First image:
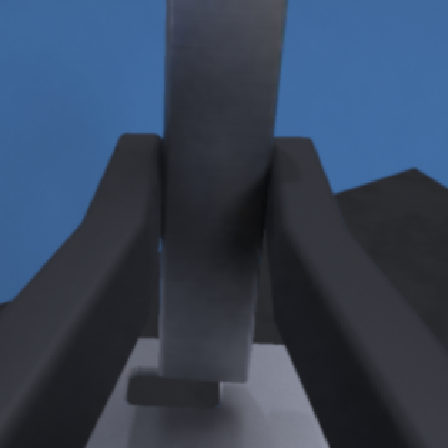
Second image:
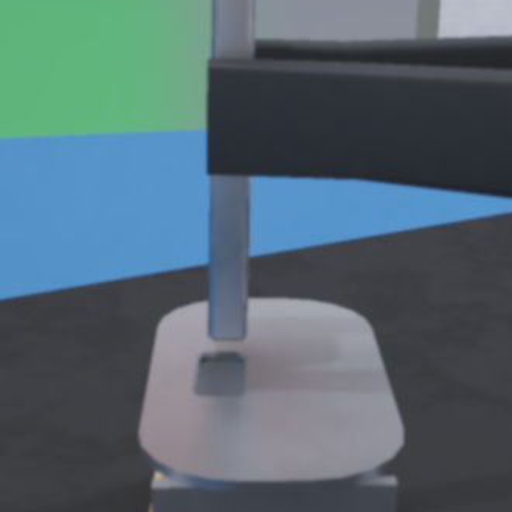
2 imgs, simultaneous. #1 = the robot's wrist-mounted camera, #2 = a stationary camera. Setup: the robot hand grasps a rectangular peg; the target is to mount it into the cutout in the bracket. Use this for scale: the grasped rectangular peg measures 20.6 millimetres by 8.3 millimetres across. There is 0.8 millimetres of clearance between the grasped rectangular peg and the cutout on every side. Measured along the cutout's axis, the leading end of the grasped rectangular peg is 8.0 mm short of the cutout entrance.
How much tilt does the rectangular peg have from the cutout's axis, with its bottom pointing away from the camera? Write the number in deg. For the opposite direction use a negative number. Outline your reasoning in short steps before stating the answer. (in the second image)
If it were straight, the rectangular peg would be seen about 69° from end-on
It's seen about 70° from end-on
Its back end leans 70 - 69 = 1° further from the camera, so its bottom points nearer to the camera
Final answer: -1
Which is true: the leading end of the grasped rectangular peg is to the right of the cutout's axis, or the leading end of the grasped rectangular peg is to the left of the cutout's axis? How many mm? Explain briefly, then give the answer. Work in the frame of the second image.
Bottom at (227, 325), cutout at (220, 373)
Gap along the axis ≈ 8.0 mm
Pushed straight in, it lands at (227, 360)
Its miss has a component of 6.1 px to the right
Scale that way ≈ 4.69 px/mm
Offset = 6.1 / 4.69 = 1.3 mm
Final answer: Right, 1.3 mm
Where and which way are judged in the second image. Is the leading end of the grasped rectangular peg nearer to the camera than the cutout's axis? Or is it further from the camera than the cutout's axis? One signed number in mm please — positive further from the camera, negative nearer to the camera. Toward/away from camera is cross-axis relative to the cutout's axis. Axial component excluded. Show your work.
The second image: bottom at (227, 325), cutout at (220, 373)
The first image: bottom at (203, 369), cutout at (173, 387)
Let g be the gap along the axis, d the offset away from the second image's camera, and s the offset to the right in the second image
s ≈ 1.3 mm
In the second image it looks 10.1 mm out along the axis: 0.92 g + 0.4 d = 10.1
In the first image it looks 7.0 mm across the axis (right is positive): 1.0 d - 0.06 s = 7.0
Solving: g = 7.9 mm, d = 7.1 mm
Final answer: 7.1
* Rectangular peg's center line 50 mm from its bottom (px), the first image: (214, 187)
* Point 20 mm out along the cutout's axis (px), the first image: (173, 324)
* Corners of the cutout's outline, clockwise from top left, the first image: (130, 368), (219, 373), (219, 407), (124, 402)
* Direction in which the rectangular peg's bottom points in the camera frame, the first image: [-0.03, 0.90, 0.43]
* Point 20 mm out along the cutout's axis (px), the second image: (222, 283)
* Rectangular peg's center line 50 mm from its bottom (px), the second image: (232, 95)
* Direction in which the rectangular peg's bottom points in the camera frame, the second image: [-0.05, 0.96, 0.26]
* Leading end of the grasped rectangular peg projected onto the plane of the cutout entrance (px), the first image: (202, 393)
